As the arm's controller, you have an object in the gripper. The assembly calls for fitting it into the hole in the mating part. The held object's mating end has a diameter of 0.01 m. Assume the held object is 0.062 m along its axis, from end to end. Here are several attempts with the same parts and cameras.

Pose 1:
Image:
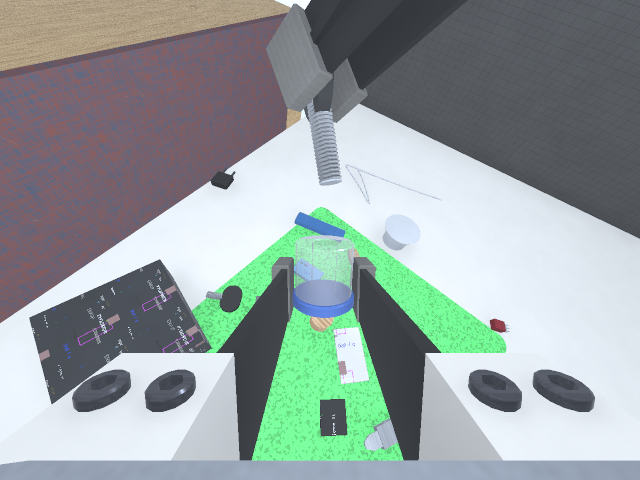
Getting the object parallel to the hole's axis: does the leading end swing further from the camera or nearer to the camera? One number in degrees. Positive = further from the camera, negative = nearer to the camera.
12
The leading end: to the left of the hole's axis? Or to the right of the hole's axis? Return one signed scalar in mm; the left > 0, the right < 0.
-1.7
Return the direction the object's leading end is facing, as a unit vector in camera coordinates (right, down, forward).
[0.15, 0.99, 0.05]
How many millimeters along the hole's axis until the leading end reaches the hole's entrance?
25.3 mm

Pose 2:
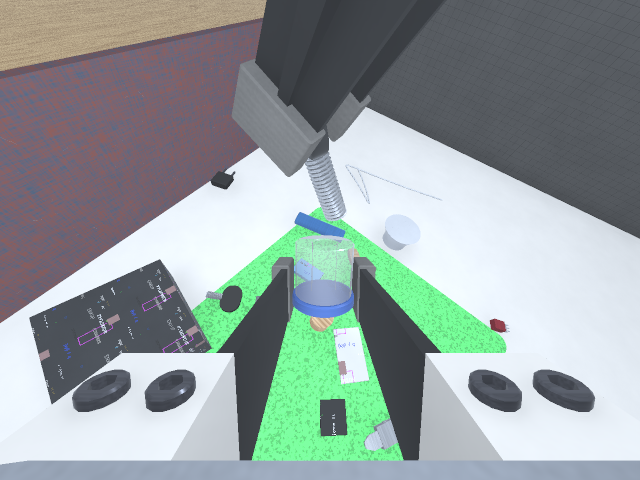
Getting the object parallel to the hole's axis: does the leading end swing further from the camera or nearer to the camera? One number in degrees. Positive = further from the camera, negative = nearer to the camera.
-25
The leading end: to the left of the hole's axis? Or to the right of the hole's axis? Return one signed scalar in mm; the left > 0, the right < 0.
-4.4
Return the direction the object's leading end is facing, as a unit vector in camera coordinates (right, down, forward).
[0.31, 0.74, 0.59]
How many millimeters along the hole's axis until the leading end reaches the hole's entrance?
12.1 mm

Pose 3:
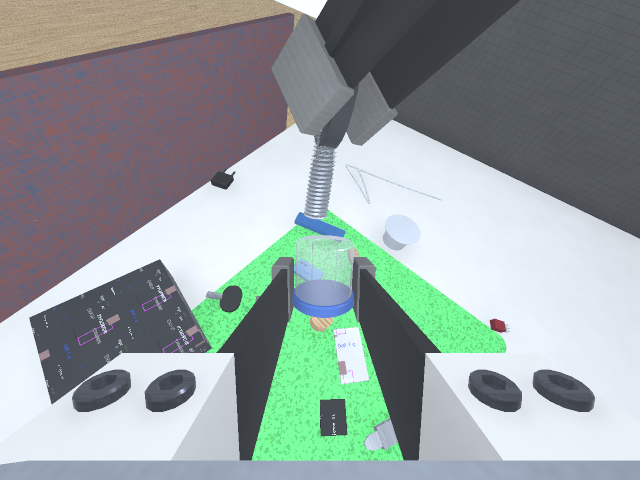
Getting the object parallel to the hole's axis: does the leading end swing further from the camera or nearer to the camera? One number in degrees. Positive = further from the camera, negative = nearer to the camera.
-7
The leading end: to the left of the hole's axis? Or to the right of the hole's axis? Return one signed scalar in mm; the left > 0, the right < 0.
4.5
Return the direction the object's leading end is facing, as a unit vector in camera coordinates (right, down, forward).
[-0.15, 0.92, 0.37]
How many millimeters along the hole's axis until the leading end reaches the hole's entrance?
11.8 mm
